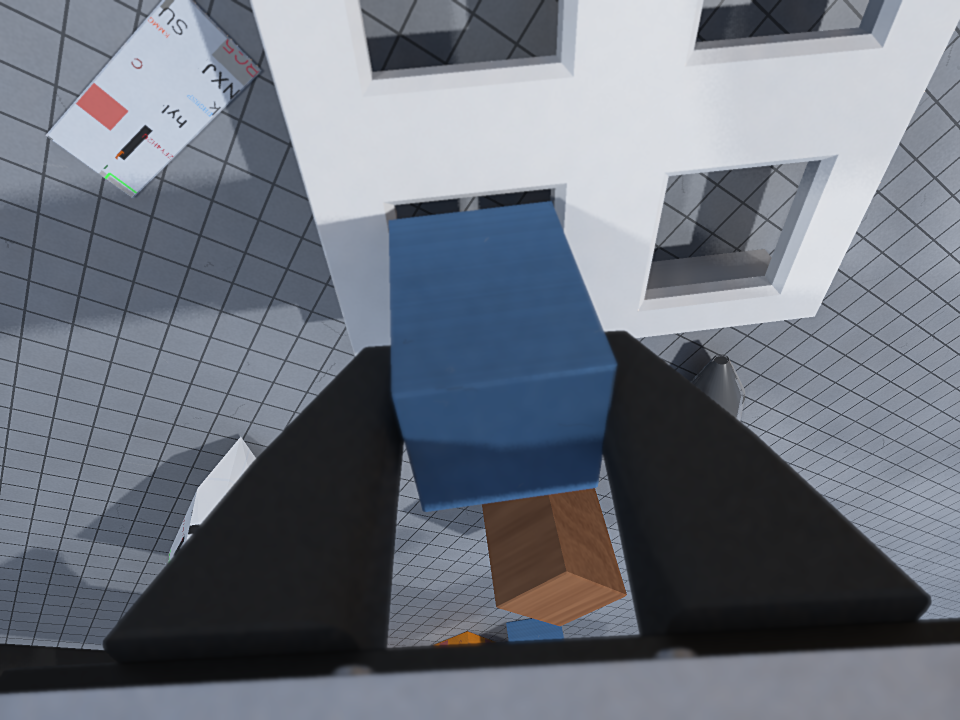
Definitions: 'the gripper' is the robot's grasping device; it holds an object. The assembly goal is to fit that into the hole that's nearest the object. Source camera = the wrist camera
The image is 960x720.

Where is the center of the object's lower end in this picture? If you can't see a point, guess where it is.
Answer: (475, 275)
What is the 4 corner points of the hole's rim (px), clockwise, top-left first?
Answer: (394, 209), (557, 192), (551, 316), (415, 332)
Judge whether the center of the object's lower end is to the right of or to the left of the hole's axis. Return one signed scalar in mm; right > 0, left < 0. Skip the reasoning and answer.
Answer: -1
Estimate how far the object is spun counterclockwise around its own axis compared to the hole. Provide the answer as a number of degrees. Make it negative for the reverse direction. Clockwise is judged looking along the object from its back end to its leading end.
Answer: 1
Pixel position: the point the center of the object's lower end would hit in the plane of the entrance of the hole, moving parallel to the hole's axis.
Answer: (474, 269)
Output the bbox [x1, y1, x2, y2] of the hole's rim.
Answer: [394, 192, 557, 332]
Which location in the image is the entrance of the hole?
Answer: (480, 268)
